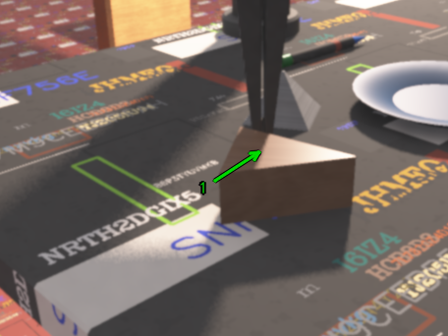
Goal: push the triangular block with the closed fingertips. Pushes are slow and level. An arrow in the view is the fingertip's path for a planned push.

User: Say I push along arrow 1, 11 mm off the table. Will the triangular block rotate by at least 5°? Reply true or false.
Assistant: true
